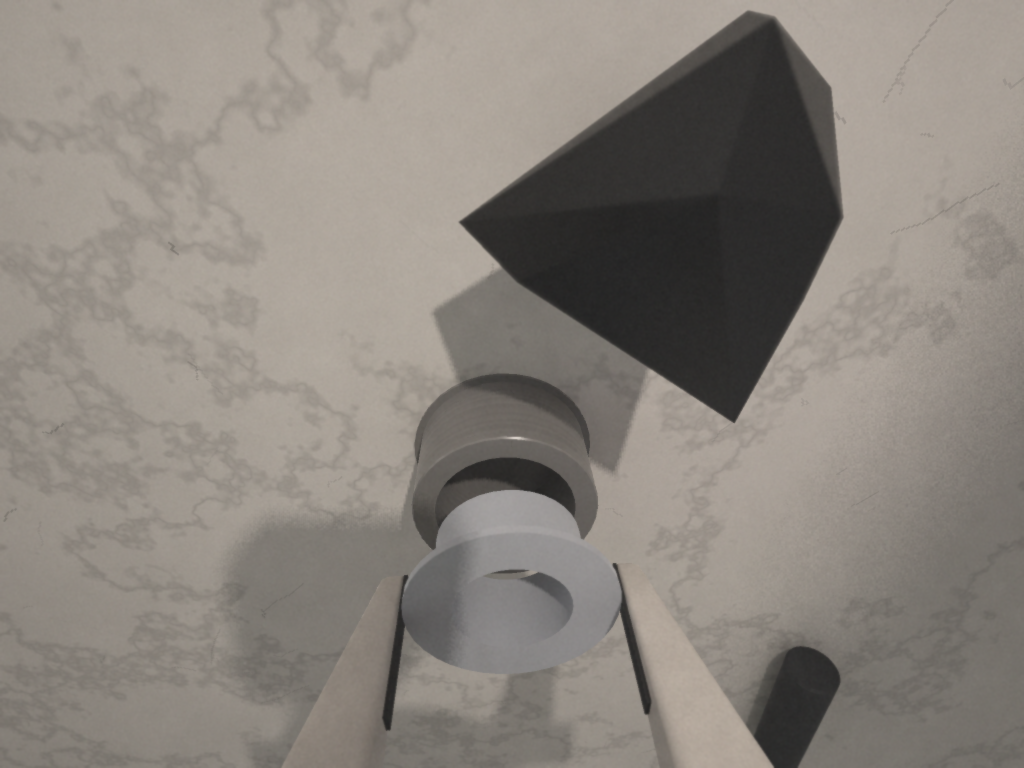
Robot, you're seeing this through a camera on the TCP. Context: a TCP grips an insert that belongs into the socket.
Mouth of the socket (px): [505, 512]
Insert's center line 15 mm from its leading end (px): [511, 593]
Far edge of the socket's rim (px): [507, 560]
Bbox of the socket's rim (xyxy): [435, 457, 575, 560]
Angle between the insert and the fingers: 0.6°
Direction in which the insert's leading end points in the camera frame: [-0.05, -0.52, 0.85]
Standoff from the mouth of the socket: 8.3 mm
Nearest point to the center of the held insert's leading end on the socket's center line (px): [506, 536]
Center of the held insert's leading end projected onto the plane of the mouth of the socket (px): [507, 519]

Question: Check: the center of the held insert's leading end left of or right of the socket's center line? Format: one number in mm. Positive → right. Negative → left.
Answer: 0.4

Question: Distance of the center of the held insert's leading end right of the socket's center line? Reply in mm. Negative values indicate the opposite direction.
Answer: 0.4

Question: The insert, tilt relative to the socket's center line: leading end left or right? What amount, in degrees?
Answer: Left, 0.6°

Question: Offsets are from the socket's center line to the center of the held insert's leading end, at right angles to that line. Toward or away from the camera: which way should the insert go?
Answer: Toward the camera

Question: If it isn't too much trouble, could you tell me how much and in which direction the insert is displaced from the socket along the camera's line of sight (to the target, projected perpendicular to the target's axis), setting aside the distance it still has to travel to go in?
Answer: 2.8 mm away from the camera
